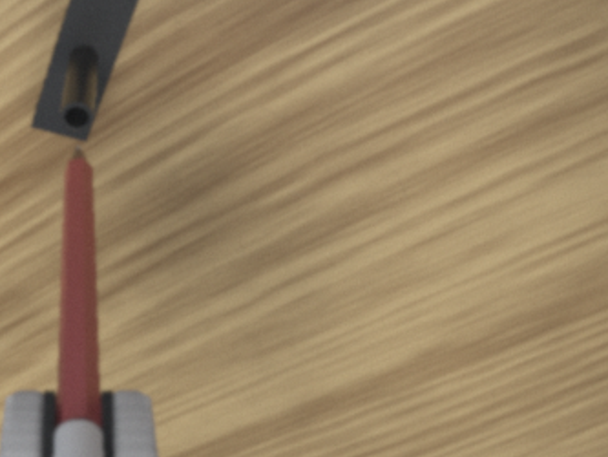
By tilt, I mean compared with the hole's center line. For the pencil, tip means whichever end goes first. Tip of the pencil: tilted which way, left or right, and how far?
2° to the left
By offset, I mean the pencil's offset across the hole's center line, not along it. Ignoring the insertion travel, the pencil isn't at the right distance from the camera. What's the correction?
Move it farther from the camera.
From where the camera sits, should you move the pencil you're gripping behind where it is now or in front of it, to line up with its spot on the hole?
Behind
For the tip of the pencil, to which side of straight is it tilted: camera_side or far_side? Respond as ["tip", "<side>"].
["tip", "far_side"]
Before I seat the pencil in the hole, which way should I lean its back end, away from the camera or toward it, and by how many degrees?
Away from the camera, by 8 degrees.
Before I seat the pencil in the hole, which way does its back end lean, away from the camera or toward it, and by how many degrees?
Toward the camera, by 8 degrees.
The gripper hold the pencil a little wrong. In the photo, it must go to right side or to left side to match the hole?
Left side
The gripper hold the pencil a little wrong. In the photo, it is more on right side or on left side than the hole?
Right side
